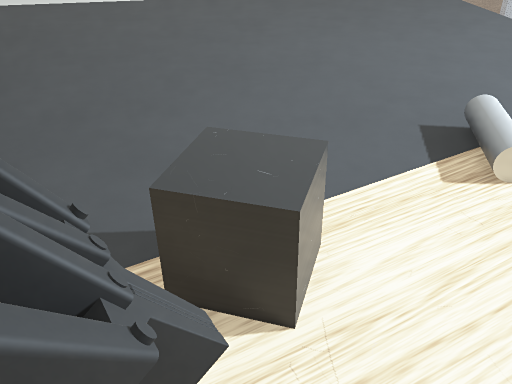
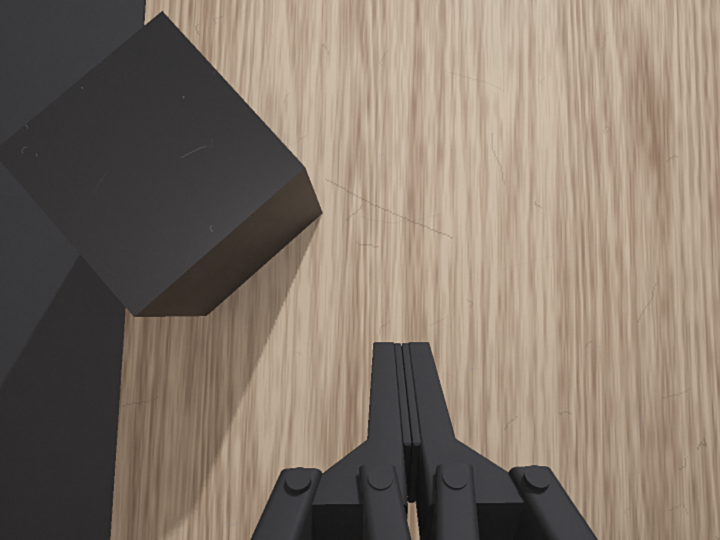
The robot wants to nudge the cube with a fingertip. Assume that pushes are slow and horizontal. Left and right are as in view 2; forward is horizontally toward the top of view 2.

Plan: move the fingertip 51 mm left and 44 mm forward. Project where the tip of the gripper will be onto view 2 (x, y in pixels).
(214, 211)

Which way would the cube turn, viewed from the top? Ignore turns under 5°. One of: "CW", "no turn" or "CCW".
no turn

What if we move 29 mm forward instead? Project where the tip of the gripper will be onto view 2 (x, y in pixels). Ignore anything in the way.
(398, 265)

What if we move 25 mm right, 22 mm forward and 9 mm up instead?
(500, 286)

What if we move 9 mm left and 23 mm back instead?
(366, 459)

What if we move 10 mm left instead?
(360, 372)
